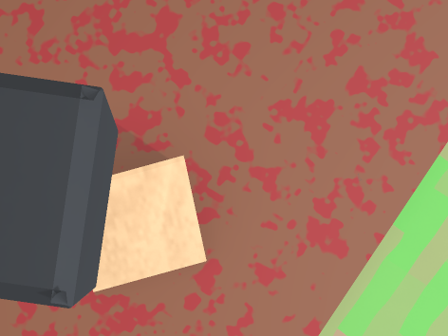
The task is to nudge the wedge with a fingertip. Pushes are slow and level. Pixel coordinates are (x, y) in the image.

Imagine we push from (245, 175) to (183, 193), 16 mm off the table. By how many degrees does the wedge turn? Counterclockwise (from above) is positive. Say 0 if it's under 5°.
0
